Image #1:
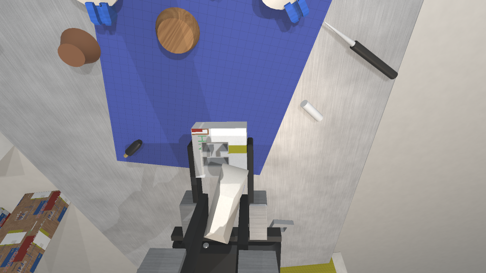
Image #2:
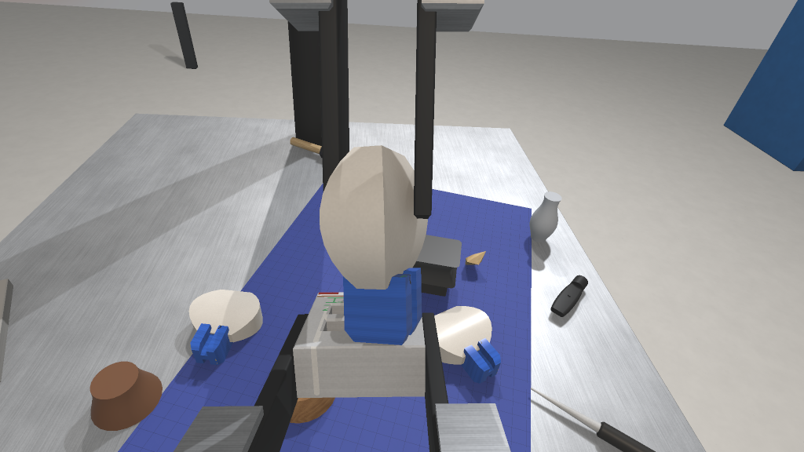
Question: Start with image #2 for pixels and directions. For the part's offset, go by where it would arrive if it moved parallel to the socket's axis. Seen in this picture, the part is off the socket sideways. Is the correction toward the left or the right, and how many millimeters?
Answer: Toward the left, 9.7 mm

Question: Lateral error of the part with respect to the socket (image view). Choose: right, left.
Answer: Right

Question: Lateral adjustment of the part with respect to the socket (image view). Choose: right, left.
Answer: Left

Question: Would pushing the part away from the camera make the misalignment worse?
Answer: No

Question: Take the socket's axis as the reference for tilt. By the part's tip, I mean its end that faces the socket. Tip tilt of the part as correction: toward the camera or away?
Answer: As correction, the tip should be tilted 14° away from the camera.

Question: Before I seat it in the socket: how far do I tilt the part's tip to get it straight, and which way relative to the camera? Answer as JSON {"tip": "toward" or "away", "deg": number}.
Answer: {"tip": "away", "deg": 14}

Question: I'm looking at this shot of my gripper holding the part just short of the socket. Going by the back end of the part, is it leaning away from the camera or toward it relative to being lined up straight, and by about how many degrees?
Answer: Away from the camera, 14°
